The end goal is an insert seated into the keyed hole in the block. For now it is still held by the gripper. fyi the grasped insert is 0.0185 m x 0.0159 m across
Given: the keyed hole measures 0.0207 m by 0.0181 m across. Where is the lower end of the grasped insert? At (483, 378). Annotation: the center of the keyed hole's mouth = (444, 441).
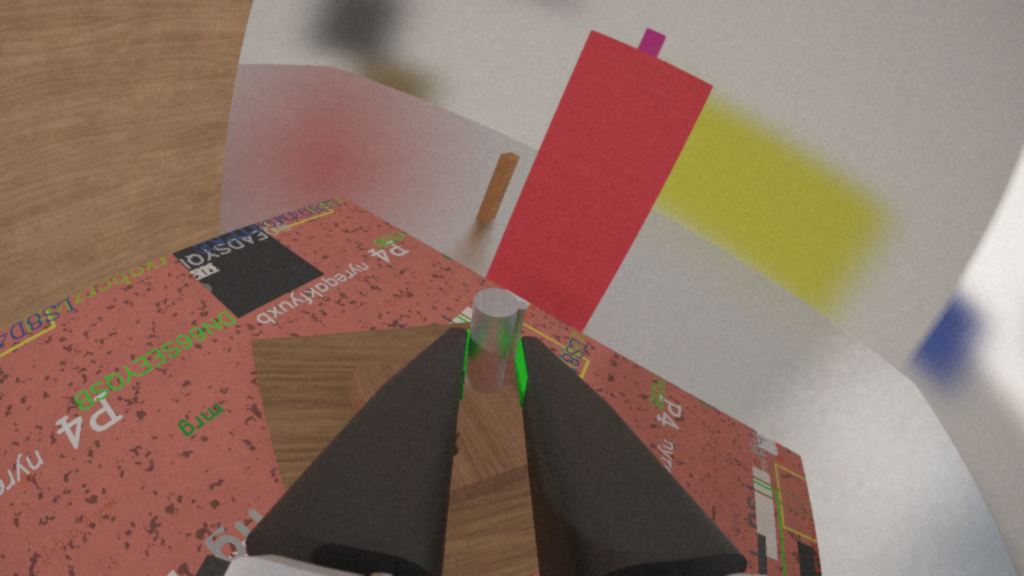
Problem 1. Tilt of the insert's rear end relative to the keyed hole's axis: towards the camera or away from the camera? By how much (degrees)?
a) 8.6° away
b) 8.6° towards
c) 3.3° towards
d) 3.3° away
b
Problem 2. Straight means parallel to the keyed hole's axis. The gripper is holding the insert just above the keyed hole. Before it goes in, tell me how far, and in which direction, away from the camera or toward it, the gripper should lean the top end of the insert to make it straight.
8.6 degrees, away from the camera
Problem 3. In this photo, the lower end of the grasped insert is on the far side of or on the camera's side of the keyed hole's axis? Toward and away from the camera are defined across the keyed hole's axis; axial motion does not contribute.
Camera's side
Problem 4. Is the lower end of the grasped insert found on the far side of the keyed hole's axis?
No
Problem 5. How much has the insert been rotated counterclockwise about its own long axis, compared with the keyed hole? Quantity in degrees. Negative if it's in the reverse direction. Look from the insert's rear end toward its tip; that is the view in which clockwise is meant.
-32.8
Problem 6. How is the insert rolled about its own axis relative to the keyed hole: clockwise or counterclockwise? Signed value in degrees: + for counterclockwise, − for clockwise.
-32.8
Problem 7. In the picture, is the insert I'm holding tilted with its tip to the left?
No
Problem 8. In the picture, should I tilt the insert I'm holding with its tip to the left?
Yes
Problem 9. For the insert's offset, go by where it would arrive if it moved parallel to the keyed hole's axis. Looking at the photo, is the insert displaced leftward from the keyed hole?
No
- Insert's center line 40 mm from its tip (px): (496, 304)
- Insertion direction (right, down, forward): [-0.36, 0.80, 0.48]
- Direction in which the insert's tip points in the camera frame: [-0.15, 0.79, 0.59]
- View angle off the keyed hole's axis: 39.0°
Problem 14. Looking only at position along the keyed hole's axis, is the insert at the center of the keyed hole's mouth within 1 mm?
No
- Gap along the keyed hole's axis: 51.4 mm
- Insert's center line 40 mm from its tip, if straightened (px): (520, 303)
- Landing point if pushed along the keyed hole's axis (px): (450, 448)
